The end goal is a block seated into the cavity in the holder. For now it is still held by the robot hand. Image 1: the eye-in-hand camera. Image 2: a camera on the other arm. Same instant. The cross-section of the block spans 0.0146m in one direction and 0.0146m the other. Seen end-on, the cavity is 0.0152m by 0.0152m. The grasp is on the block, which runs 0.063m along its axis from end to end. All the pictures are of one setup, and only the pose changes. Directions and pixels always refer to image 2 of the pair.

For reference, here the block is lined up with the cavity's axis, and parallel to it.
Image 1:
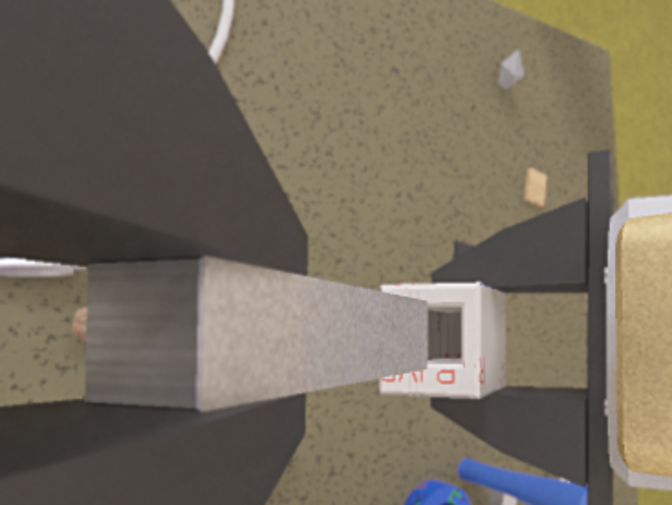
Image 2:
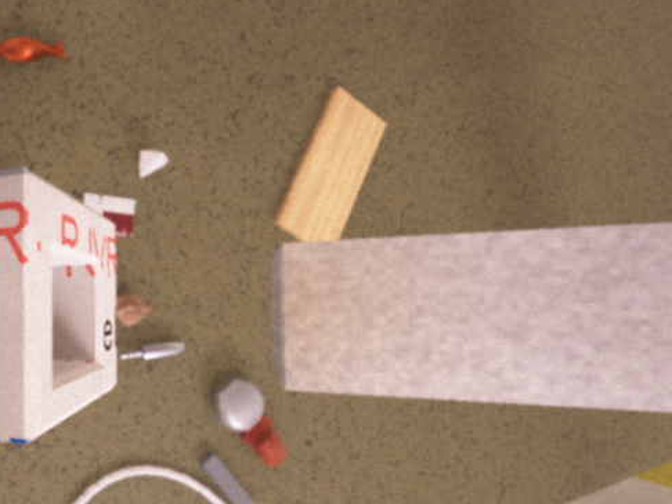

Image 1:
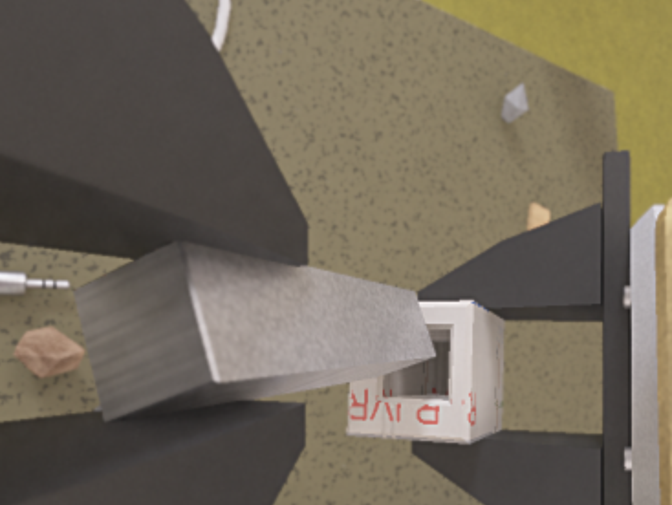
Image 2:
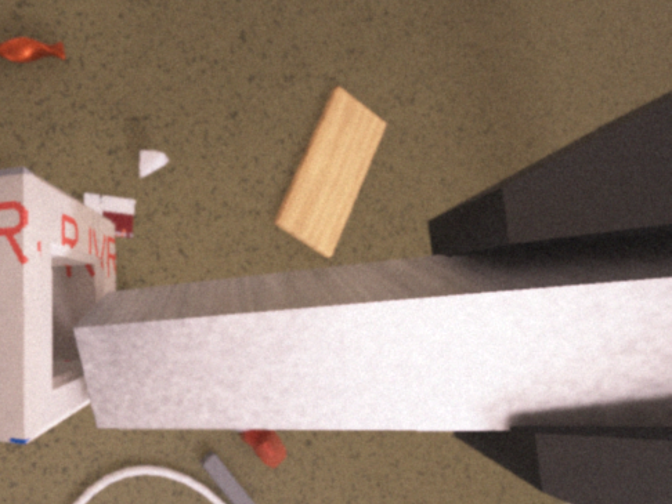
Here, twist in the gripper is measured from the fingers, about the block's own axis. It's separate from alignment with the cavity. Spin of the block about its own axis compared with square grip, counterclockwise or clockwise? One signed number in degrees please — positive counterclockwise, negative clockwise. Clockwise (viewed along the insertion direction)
19.4
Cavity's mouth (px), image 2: [81, 314]
